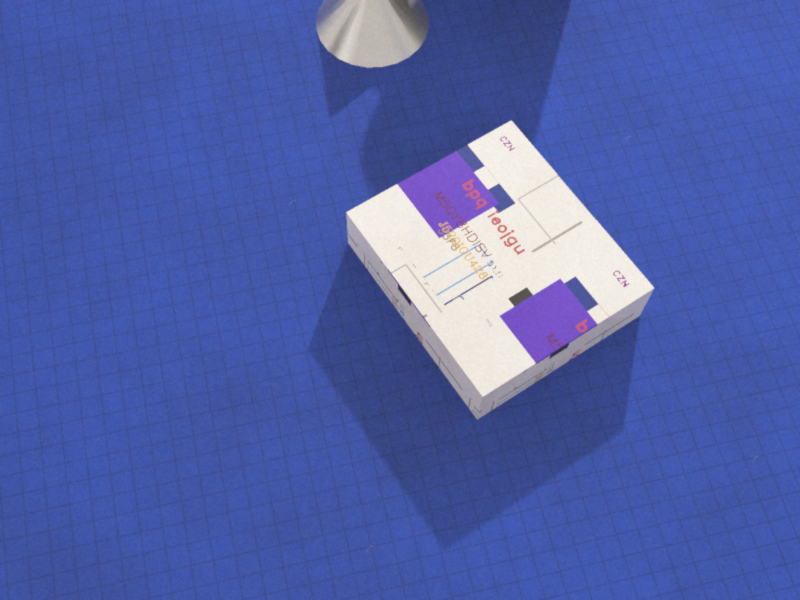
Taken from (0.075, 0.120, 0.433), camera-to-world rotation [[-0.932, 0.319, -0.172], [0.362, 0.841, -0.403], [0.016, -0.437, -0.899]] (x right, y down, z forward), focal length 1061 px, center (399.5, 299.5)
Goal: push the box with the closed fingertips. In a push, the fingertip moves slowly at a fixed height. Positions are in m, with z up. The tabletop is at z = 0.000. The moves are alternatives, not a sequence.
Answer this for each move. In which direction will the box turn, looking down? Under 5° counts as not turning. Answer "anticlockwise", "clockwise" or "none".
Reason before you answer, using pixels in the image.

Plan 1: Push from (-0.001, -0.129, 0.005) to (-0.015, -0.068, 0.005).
Center of mass: (494, 264)
Path: (343, 201) to (418, 301)
Looking along the push, its line passes 0.036 m right of the center of mass.
Pushing on the right turns it counterclockwise.
Answer: anticlockwise

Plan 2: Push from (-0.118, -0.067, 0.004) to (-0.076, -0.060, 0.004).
Center of mass: (494, 264)
Path: (626, 232) to (551, 273)
Looking along the push, its line passes 0.014 m left of the center of mass.
Pushing on the left turns it clockwise.
Answer: clockwise

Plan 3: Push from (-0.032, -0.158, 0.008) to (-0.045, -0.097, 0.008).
Center of mass: (494, 264)
Path: (383, 131) to (457, 226)
The line of the push goes through the center of mass.
That leaves almost no lever to turn it.
Answer: none

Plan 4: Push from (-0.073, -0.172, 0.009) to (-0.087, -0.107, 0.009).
Center of mass: (494, 264)
Path: (451, 83) to (532, 179)
Looking along the push, its line passes 0.043 m left of the center of mass.
Pushing on the left turns it clockwise.
Answer: clockwise

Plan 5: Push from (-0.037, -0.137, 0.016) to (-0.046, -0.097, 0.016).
Center of mass: (494, 264)
Path: (410, 151) to (460, 214)
Looking along the push, its line passes 0.001 m left of the center of mass.
That leaves almost no lever to turn it.
Answer: none

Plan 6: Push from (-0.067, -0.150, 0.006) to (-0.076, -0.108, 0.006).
Center of mass: (494, 264)
Path: (456, 124) to (509, 187)
Looking along the push, its line passes 0.033 m left of the center of mass.
Pushing on the left turns it clockwise.
Answer: clockwise
